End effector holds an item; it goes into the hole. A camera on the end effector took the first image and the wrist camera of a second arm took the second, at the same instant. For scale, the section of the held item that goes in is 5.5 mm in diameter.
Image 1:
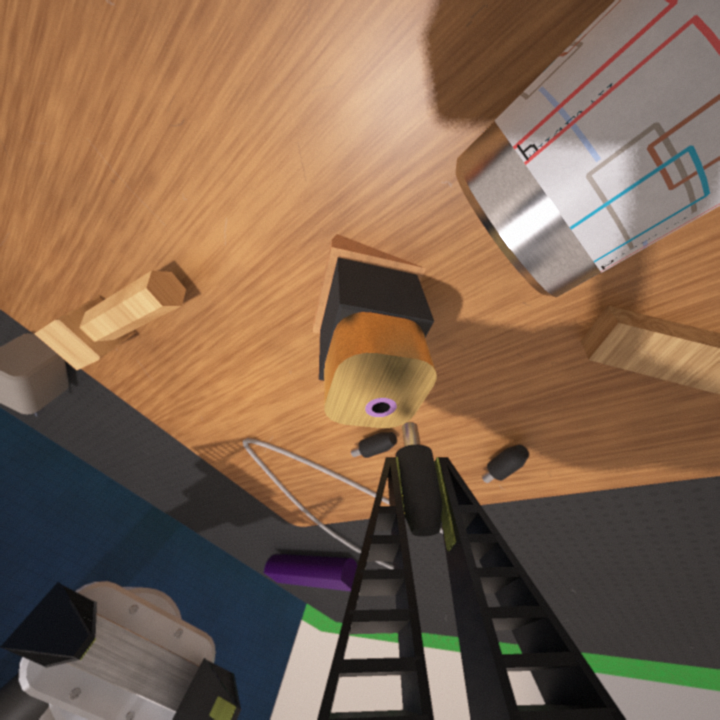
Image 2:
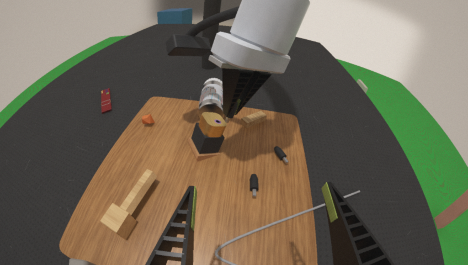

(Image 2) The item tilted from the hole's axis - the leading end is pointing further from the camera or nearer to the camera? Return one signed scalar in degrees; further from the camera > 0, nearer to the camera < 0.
2
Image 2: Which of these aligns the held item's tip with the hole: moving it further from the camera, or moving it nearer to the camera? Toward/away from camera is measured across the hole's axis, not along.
Nearer
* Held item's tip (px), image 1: (409, 424)
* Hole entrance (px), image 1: (380, 407)
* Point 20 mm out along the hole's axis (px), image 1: (388, 464)
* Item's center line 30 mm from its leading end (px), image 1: (423, 516)
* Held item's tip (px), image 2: (226, 122)
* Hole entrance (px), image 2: (217, 121)
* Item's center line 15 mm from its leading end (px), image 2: (230, 113)
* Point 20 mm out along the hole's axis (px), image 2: (222, 109)
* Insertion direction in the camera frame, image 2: [-0.37, 0.79, 0.50]
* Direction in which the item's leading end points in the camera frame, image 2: [-0.34, 0.78, 0.53]
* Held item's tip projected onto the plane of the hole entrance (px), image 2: (226, 123)
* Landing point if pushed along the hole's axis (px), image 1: (408, 419)
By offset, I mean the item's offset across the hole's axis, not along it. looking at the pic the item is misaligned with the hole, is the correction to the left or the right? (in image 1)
to the left
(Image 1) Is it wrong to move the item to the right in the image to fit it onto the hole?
Yes
